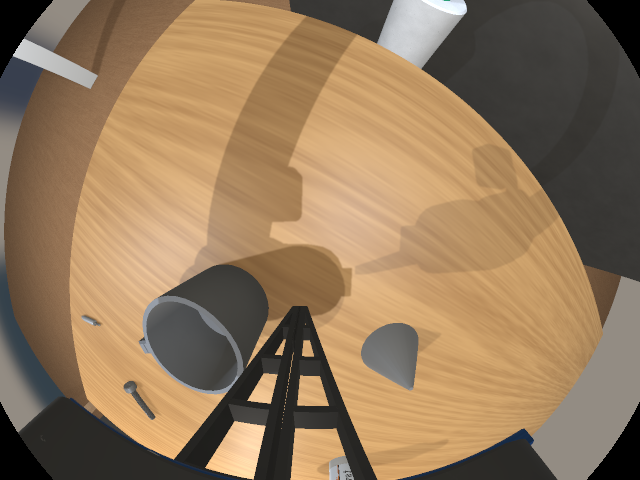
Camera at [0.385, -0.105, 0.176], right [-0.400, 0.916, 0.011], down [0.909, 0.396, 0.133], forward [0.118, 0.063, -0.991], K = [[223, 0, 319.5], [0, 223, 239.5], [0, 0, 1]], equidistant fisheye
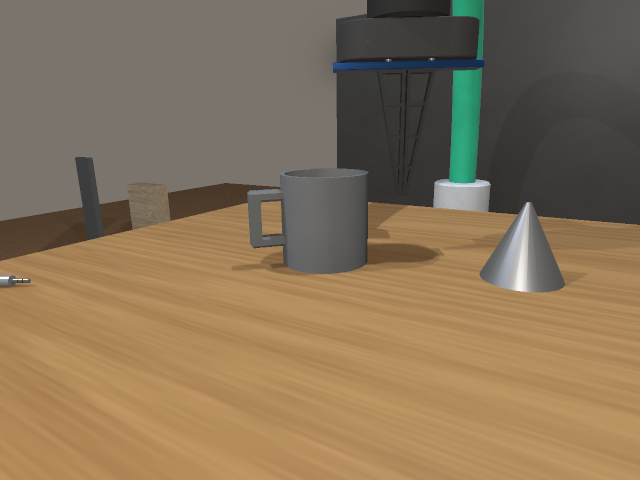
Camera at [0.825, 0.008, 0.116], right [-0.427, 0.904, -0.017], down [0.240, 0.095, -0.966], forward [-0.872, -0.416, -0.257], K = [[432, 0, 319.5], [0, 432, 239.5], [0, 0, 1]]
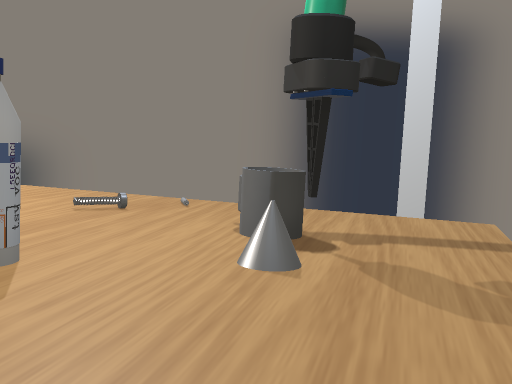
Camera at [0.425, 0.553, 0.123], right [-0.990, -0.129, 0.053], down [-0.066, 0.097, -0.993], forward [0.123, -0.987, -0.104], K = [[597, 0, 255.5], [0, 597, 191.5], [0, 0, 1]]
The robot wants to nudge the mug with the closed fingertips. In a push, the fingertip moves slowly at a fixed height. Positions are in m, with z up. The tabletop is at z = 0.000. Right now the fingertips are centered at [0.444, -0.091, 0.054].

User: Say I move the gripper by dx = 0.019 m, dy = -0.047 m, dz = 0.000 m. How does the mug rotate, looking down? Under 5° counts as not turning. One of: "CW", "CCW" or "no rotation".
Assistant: CCW

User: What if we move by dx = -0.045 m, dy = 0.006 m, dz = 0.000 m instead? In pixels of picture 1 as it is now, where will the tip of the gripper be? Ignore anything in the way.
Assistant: [340, 247]
